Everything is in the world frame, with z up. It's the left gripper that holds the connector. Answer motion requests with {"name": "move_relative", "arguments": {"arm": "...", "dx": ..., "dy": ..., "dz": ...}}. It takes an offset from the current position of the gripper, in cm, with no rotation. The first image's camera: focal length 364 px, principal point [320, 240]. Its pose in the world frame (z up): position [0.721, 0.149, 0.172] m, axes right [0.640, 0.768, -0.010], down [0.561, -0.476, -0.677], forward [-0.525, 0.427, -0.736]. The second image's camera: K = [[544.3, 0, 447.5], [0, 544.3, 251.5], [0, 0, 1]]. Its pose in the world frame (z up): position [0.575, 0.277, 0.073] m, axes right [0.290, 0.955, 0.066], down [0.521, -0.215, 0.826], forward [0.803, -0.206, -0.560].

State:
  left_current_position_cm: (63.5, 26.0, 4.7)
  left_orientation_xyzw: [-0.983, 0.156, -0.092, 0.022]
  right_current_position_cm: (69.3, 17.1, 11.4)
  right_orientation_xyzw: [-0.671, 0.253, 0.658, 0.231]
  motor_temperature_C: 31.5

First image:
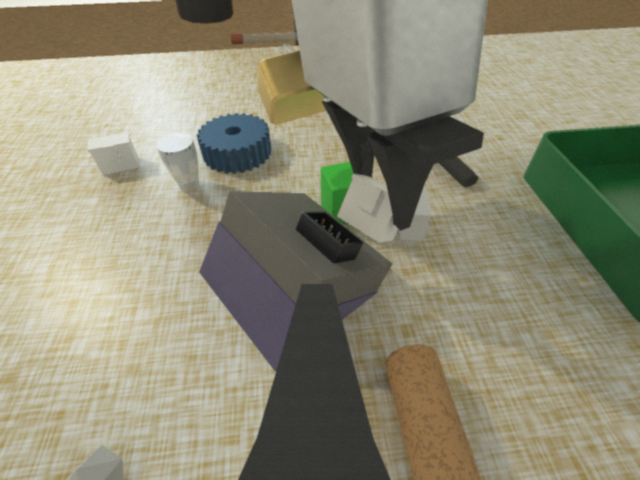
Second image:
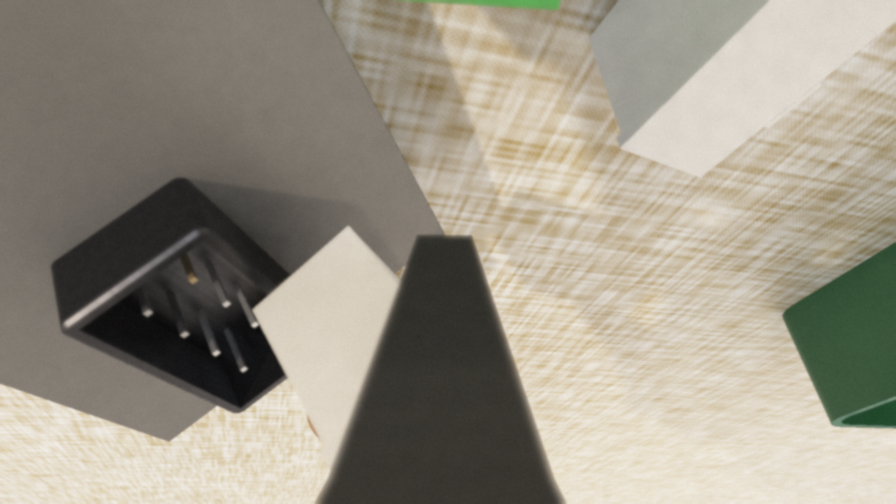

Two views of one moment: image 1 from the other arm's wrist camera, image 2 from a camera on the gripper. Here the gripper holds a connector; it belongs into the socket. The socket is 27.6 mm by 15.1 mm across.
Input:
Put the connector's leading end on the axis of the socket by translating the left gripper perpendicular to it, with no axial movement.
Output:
{"name": "move_relative", "arguments": {"arm": "left", "dx": -0.8, "dy": -1.2, "dz": 0.7}}
